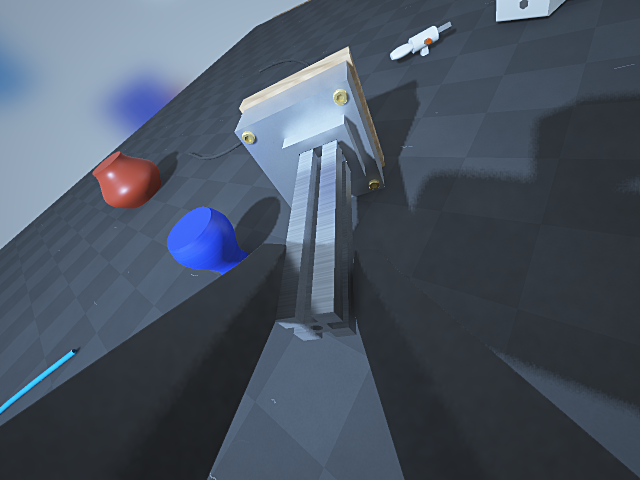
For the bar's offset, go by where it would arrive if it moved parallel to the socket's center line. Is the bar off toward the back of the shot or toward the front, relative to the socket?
Toward the front

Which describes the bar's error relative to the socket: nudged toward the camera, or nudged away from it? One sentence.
It's nudged toward the camera.

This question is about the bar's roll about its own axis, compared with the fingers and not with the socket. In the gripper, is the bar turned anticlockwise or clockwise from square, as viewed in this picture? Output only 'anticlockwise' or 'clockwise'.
anticlockwise
